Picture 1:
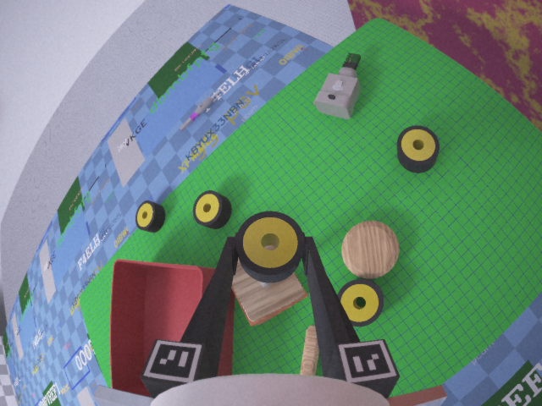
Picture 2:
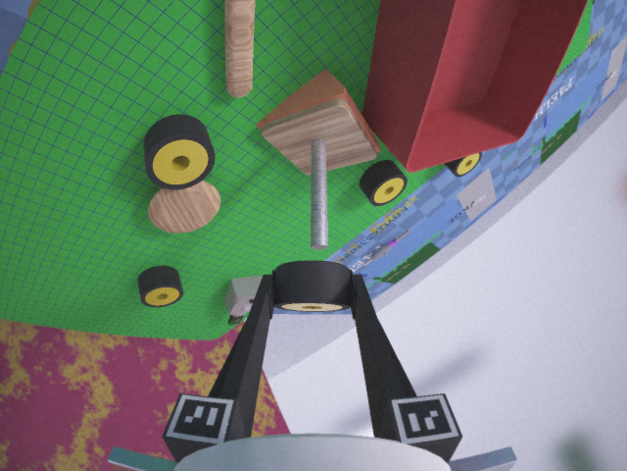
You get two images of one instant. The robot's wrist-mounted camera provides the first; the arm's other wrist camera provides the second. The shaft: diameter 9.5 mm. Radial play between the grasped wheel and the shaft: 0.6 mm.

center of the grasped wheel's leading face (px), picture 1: [269, 253]
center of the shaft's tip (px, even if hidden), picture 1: [264, 258]
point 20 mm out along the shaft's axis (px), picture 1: [264, 247]
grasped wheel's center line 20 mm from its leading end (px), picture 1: [270, 241]
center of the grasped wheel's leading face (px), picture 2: [312, 269]
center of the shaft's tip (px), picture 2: [319, 247]
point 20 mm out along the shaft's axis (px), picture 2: [319, 283]
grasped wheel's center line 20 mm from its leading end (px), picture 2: [312, 307]
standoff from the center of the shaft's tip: 13.0 mm
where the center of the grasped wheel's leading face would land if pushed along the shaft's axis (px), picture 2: [312, 246]
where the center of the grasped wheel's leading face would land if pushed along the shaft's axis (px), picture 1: [269, 259]
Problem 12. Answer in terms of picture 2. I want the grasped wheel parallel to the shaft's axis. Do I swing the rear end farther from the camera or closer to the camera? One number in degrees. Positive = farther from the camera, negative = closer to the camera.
1
